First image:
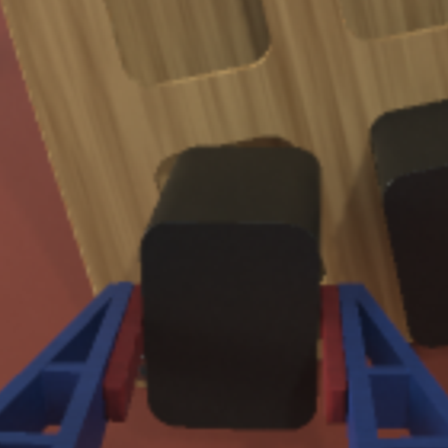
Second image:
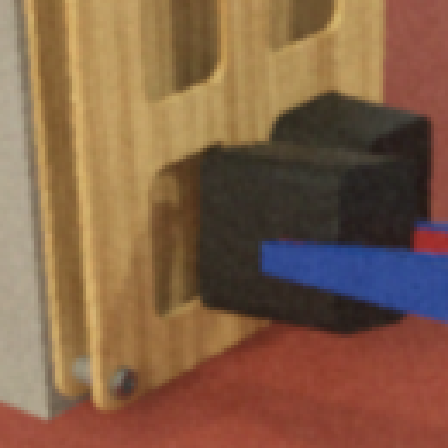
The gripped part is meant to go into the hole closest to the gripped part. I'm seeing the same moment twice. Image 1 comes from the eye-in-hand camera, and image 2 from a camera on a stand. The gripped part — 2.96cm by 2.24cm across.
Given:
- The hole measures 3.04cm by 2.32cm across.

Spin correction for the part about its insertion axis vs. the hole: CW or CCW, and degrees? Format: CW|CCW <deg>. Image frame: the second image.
CCW 12
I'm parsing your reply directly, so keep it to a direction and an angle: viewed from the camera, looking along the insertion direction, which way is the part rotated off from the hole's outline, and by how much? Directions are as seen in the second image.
clockwise 12°
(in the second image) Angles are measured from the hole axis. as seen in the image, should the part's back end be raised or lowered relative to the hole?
it should be lowered.
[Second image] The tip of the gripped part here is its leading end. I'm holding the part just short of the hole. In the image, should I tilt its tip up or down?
Up
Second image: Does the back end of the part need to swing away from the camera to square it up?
Yes
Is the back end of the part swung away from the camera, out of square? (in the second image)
No
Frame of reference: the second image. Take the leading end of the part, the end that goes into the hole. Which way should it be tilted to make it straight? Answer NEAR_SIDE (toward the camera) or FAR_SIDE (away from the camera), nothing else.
NEAR_SIDE
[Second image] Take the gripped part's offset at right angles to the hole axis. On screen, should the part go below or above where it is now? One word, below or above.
below
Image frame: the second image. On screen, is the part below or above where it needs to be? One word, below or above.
above
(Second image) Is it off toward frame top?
Yes
